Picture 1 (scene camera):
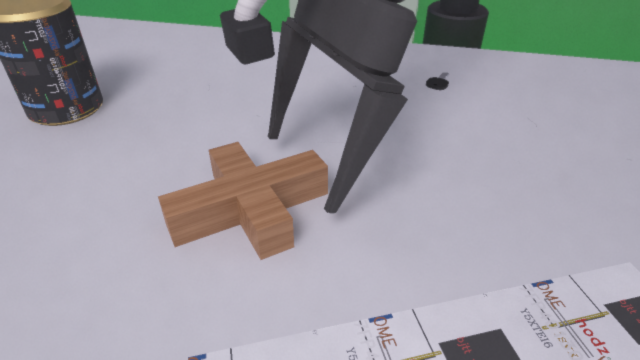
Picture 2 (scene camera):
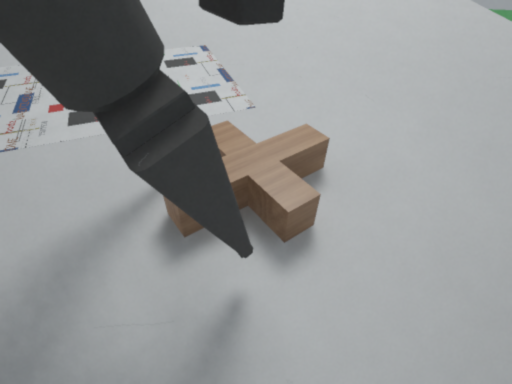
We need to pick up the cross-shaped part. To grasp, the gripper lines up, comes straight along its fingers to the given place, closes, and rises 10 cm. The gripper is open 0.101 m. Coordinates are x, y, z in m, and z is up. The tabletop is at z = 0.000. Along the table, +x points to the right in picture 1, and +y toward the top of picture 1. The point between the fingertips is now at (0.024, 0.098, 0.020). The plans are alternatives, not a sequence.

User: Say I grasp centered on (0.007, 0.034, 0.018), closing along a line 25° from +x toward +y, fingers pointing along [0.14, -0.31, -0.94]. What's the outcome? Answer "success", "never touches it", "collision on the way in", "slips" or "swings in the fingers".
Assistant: success

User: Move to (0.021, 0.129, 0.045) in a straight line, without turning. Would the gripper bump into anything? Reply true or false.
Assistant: false

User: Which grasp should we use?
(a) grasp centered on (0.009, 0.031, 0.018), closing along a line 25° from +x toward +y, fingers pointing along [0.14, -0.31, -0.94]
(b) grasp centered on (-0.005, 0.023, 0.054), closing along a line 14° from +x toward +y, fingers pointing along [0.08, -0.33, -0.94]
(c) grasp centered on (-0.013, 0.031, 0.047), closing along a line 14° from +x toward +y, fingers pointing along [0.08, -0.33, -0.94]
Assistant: (a)
